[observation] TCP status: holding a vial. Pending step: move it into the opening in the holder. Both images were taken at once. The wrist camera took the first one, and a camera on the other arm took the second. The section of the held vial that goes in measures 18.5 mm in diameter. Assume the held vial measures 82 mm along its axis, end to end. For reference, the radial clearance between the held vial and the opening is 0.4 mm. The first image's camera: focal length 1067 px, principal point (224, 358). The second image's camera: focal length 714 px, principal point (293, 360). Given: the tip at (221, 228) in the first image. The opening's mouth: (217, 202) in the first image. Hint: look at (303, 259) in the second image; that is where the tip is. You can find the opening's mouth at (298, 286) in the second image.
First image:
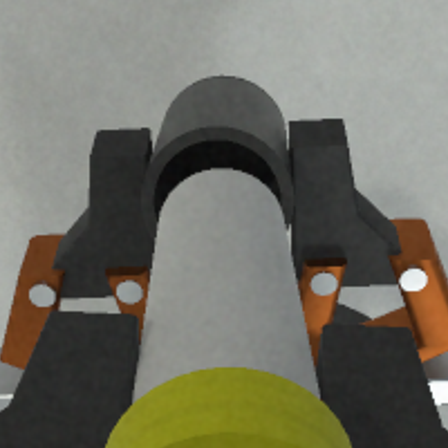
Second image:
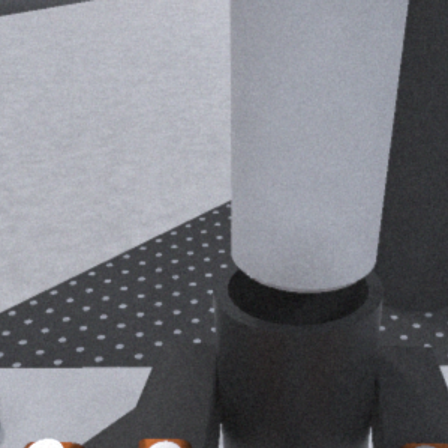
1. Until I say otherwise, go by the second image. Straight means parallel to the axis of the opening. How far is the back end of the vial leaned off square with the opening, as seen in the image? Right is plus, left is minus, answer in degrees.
2.0°
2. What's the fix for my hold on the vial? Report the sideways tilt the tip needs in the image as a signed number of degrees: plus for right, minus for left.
2.0°
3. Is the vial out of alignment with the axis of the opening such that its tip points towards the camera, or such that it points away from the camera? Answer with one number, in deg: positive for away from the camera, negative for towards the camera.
-0.5
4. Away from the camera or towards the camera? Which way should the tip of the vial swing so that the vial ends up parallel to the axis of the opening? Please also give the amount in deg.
away, 0.5°
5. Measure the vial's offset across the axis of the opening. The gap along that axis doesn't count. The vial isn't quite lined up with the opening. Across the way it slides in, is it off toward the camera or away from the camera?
toward
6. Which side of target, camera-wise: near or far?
Near.
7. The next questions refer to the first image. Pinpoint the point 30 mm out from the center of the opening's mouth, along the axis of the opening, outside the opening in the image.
(210, 274)
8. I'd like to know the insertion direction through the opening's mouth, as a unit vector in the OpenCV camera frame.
[0.02, -0.43, 0.90]
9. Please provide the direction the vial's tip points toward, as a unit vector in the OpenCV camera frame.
[-0.01, -0.42, 0.91]
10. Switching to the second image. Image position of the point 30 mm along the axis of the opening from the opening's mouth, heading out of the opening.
(301, 51)
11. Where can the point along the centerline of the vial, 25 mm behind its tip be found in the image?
(315, 53)
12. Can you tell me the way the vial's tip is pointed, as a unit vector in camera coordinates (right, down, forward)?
[-0.05, 0.81, 0.58]
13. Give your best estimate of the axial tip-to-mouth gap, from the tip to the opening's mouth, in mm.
5 mm
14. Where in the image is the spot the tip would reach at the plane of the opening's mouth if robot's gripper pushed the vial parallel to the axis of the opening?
(302, 295)
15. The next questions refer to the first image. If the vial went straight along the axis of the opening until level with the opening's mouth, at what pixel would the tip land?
(222, 217)
